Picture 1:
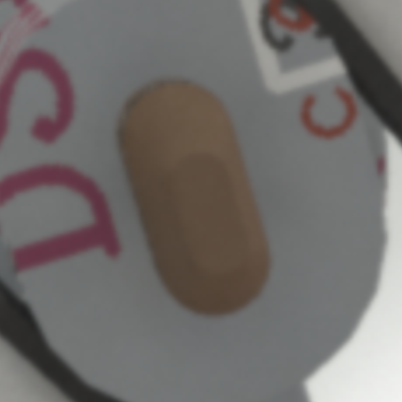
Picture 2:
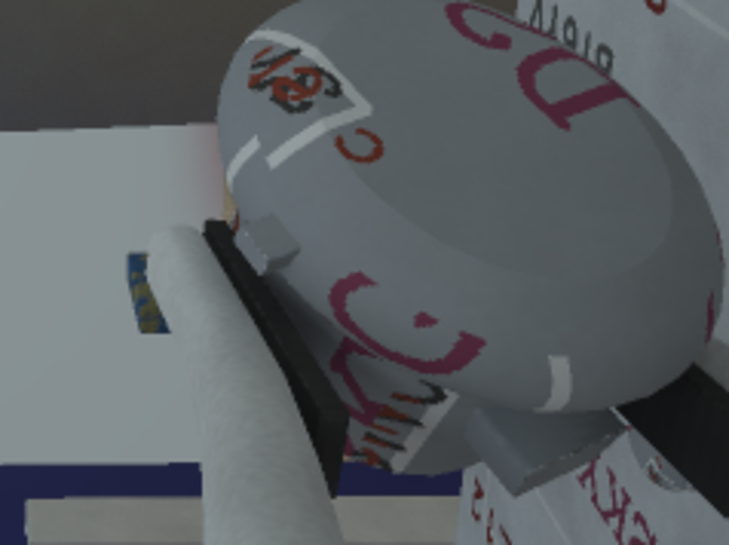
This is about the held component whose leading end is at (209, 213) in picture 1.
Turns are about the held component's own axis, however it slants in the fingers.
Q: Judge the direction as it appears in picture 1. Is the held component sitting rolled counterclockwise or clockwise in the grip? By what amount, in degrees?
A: clockwise, 25.9°
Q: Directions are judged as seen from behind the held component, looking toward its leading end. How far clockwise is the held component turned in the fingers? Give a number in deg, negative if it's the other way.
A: -25.9
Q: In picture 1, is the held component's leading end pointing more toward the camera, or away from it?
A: toward
